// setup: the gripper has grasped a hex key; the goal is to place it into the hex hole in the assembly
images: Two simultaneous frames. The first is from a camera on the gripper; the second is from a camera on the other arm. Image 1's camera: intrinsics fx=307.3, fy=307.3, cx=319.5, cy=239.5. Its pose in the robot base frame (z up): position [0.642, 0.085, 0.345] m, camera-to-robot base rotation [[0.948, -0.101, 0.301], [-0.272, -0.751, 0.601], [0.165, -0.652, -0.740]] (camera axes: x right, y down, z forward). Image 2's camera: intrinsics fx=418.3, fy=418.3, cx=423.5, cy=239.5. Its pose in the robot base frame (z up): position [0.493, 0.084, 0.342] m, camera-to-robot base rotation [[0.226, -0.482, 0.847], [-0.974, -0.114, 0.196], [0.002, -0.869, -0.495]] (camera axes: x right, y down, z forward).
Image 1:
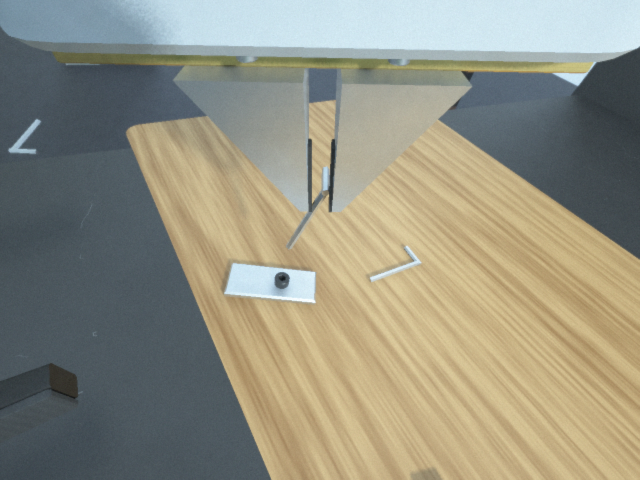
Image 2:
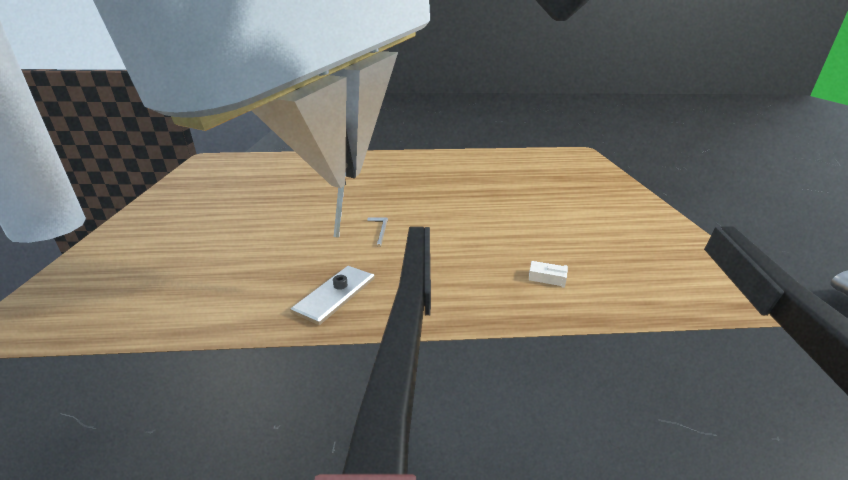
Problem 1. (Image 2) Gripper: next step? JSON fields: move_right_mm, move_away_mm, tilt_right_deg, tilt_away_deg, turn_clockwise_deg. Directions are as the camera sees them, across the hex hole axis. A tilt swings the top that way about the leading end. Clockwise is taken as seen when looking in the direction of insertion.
{"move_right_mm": -0.7, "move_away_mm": -0.7, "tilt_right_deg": -12, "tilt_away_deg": -12, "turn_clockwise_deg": 0}
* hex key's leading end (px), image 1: (288, 246)
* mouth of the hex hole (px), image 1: (282, 277)
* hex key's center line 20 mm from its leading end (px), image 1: (306, 220)
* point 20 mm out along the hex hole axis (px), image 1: (285, 254)
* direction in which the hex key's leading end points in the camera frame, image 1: [-0.44, 0.59, 0.68]
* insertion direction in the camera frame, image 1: [-0.17, 0.65, 0.74]
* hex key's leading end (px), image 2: (336, 236)
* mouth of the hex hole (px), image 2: (339, 278)
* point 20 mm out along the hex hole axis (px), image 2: (336, 247)
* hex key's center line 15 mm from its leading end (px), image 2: (339, 209)
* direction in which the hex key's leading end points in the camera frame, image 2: [-0.15, 0.95, 0.26]
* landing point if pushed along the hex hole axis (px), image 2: (341, 277)
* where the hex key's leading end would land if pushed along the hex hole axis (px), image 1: (284, 277)
